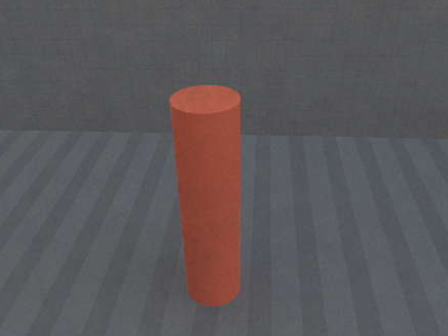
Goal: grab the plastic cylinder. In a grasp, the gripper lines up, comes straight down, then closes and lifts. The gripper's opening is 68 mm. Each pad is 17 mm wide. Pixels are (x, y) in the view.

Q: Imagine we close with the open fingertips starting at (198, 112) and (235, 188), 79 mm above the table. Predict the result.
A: It's held firmly, and lifts cleanly.
